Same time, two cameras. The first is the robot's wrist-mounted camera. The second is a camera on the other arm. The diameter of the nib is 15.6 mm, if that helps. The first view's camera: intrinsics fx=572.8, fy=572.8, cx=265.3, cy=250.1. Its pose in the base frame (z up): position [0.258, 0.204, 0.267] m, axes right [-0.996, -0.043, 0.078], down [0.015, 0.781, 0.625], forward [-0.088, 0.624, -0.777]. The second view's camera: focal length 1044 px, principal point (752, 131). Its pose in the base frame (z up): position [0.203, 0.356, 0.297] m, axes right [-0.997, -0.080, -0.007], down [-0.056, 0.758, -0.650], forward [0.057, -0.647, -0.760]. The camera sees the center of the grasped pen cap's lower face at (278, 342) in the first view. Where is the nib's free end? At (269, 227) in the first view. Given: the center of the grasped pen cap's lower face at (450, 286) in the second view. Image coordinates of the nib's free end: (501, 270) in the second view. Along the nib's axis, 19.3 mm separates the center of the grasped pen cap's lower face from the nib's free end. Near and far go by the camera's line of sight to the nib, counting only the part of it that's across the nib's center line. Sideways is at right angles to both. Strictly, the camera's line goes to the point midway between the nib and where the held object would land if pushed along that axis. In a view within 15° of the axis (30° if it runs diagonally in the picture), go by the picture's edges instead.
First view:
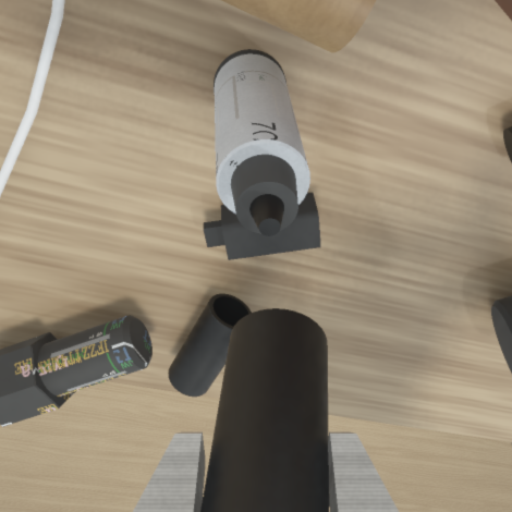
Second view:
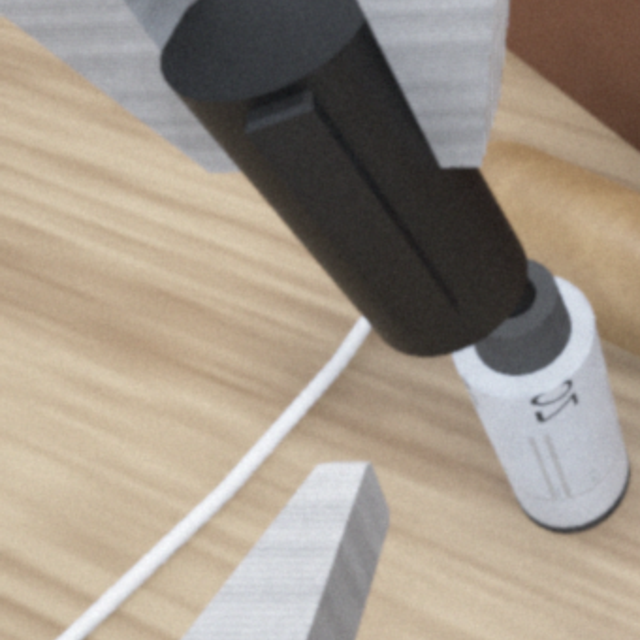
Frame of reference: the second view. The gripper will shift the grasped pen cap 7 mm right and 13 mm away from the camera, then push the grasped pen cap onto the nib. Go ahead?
No. Swing the grasped pen cap's back end 8° right and 5° towards the camera, pivoting on its leading end. Then make that move, and slide it straight on.
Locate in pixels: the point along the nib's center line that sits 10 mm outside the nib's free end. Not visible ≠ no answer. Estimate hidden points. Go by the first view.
(273, 257)
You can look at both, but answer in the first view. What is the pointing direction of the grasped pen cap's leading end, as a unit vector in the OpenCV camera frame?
[0.08, -0.62, 0.78]
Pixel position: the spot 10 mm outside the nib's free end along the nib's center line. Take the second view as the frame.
(488, 231)
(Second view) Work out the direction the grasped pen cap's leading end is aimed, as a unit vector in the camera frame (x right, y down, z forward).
[0.16, 0.65, 0.74]
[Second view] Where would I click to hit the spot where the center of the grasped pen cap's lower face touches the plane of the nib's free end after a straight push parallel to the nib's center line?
(482, 362)
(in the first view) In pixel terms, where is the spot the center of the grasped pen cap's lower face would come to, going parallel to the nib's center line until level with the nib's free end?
(270, 279)
